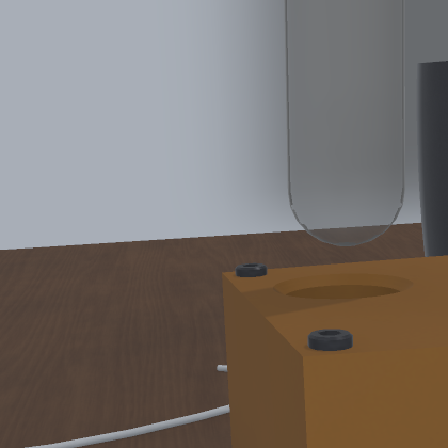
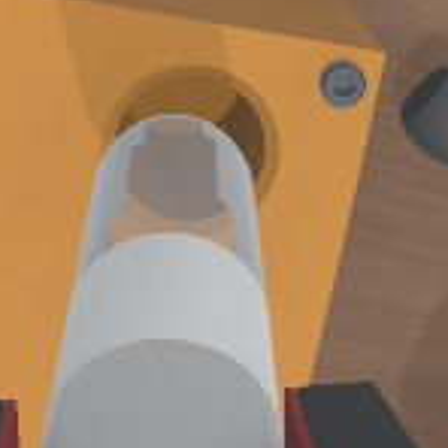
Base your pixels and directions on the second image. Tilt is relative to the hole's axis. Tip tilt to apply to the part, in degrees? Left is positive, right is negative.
+2°
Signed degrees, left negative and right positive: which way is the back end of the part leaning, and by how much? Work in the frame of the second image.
-2°
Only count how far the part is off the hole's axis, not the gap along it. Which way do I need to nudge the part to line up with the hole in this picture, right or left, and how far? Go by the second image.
Right, 2.6 mm
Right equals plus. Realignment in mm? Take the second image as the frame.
2.6 mm
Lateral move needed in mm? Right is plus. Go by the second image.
2.6 mm
